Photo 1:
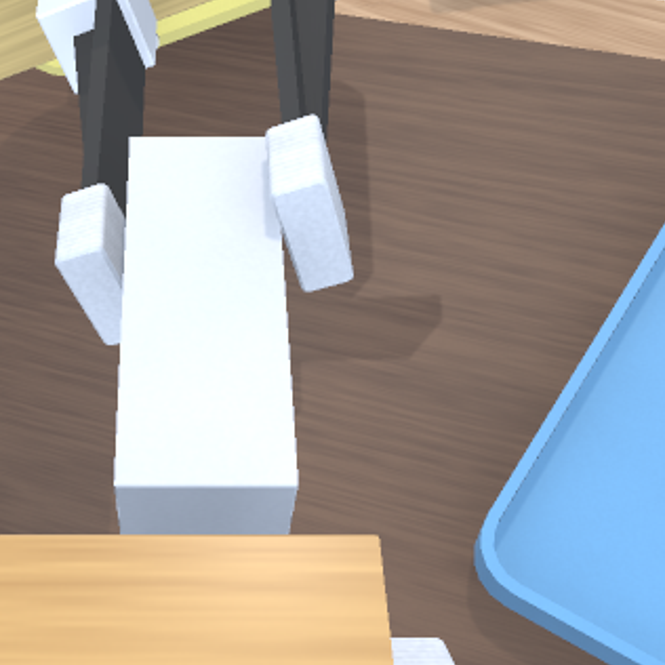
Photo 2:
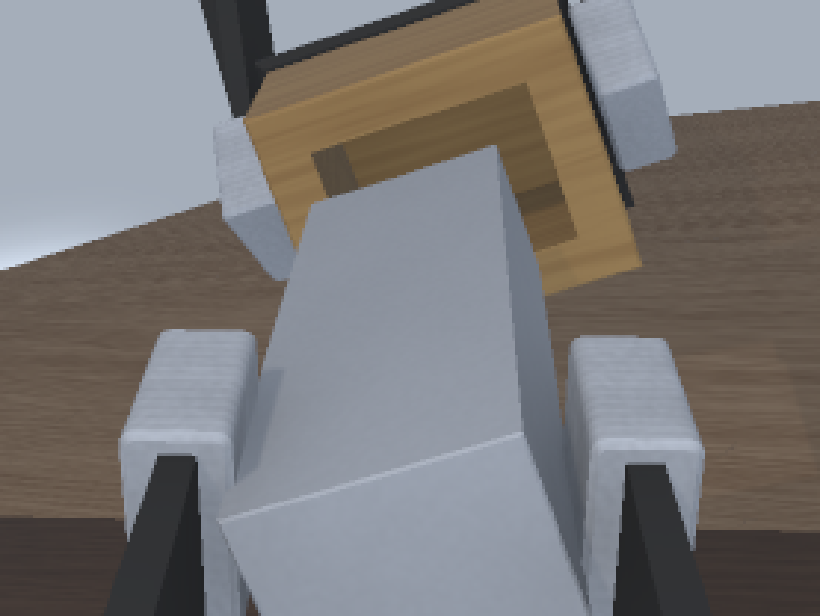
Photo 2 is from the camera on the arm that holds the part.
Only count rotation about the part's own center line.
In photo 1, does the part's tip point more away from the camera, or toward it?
Toward
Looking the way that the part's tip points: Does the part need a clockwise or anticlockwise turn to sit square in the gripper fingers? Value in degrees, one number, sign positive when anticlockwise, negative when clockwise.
-20
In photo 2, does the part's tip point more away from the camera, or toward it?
Away
